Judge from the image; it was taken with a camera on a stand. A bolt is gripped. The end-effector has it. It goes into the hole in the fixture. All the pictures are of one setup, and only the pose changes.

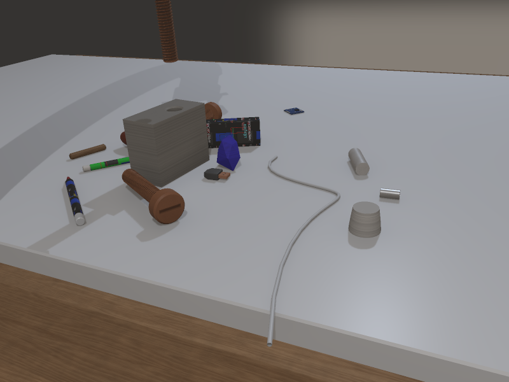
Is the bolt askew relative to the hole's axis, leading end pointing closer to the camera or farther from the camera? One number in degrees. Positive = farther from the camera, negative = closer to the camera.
+5
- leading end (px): [170, 60]
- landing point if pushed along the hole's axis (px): [176, 108]

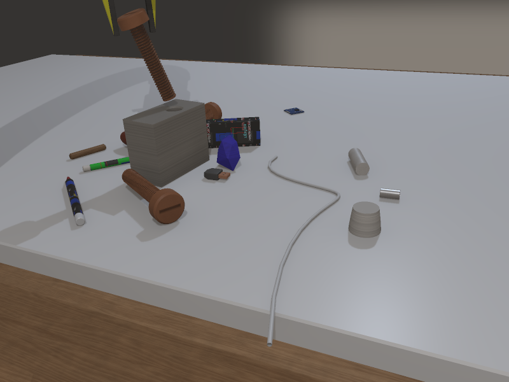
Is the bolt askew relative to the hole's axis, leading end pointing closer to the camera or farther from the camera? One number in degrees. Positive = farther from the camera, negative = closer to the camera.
+3
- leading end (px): [169, 98]
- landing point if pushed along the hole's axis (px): [170, 105]

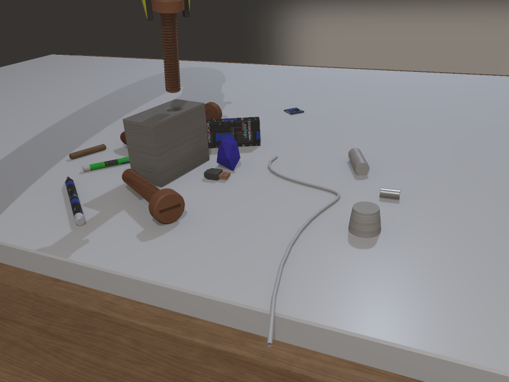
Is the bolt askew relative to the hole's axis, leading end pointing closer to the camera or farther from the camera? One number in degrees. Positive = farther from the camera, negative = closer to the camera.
+10
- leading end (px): [173, 90]
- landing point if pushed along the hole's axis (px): [175, 110]

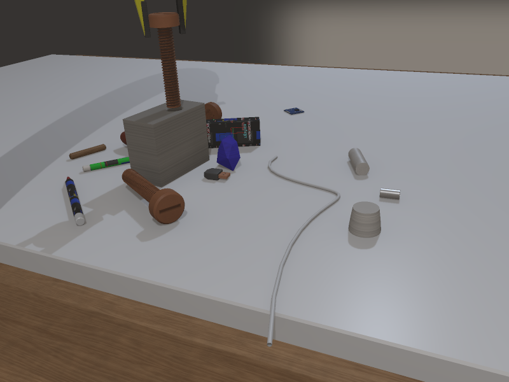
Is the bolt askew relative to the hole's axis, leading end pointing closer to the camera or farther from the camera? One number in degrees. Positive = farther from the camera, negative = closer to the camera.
0
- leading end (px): [173, 106]
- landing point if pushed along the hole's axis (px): [174, 108]

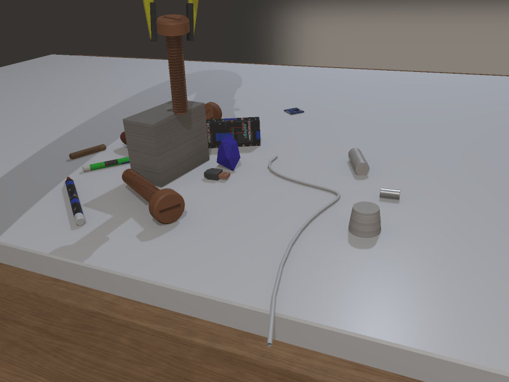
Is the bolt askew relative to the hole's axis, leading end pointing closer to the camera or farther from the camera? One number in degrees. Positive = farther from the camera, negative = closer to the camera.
+9
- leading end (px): [180, 111]
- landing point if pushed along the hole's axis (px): [181, 114]
